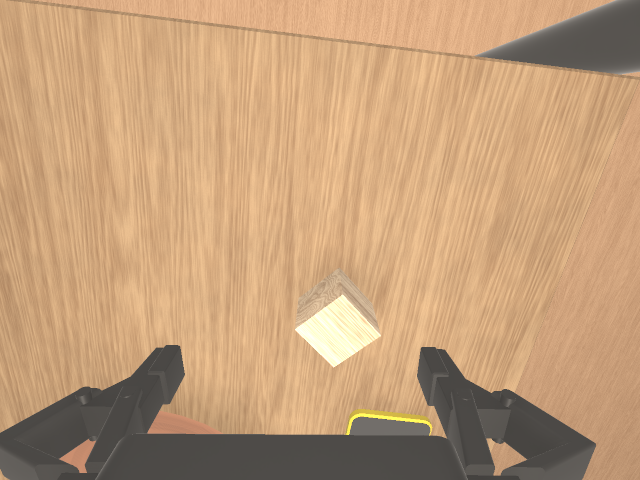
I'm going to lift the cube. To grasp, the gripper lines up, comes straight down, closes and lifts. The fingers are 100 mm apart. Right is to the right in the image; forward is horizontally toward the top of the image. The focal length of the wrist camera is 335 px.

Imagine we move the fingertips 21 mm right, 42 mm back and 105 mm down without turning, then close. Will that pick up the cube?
Yes.
